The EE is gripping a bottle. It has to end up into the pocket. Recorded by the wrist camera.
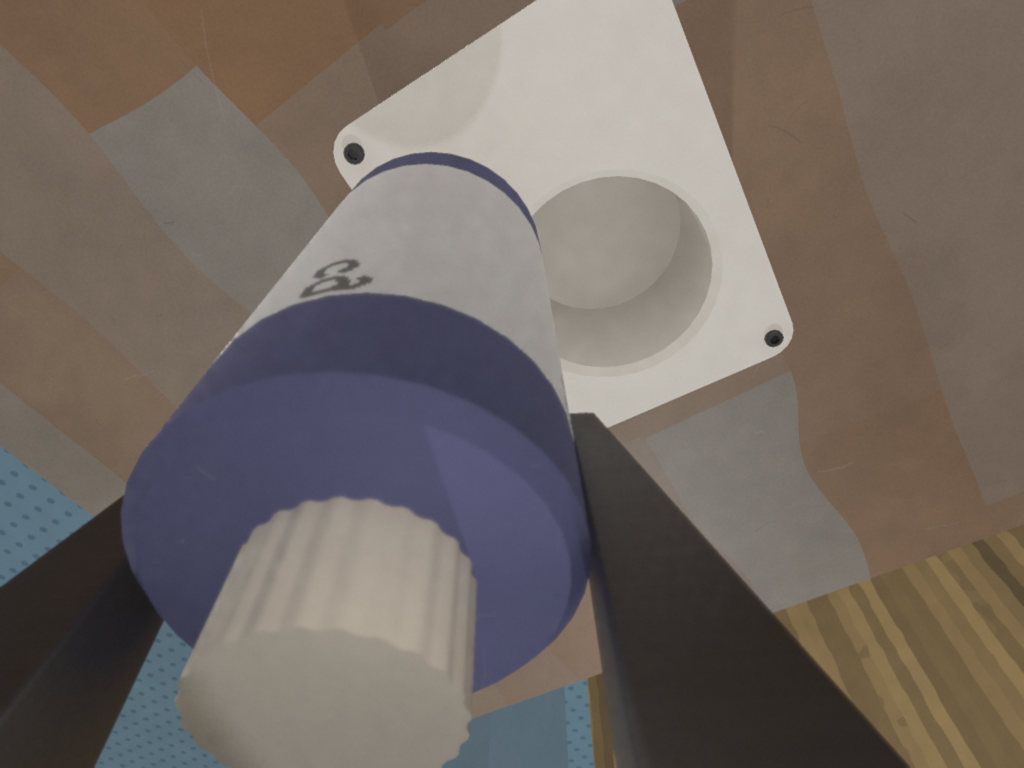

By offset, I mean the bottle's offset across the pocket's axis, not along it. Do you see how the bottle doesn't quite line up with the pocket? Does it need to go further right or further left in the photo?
It needs to go further right.
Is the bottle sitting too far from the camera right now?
No
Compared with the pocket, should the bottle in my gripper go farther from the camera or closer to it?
It should go farther from the camera.
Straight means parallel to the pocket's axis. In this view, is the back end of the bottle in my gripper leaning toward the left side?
No
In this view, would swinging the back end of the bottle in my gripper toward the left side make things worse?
No
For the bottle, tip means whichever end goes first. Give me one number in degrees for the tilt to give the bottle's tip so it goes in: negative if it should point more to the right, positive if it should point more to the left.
-2°
